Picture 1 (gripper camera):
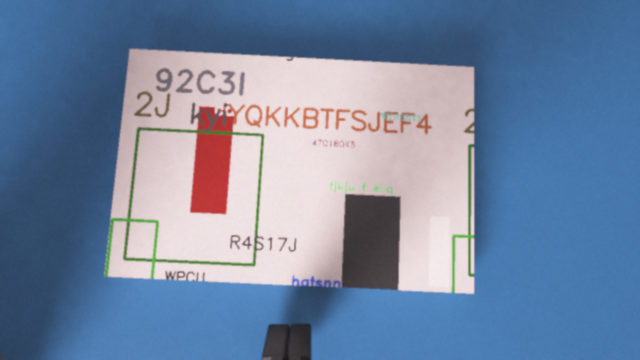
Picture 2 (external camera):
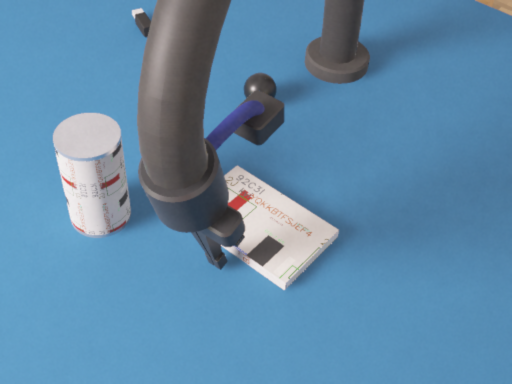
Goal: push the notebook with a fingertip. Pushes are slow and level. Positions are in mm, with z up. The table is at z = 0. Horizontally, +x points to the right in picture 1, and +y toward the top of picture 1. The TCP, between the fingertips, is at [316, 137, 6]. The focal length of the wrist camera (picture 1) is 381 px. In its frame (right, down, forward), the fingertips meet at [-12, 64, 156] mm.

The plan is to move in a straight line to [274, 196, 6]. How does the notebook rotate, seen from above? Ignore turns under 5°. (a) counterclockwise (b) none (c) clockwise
c

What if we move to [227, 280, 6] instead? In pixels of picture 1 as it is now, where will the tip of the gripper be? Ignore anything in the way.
[93, 6]

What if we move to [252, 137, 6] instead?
[132, 338]

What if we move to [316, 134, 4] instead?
[290, 341]

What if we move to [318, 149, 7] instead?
[294, 306]

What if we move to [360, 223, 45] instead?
[415, 104]
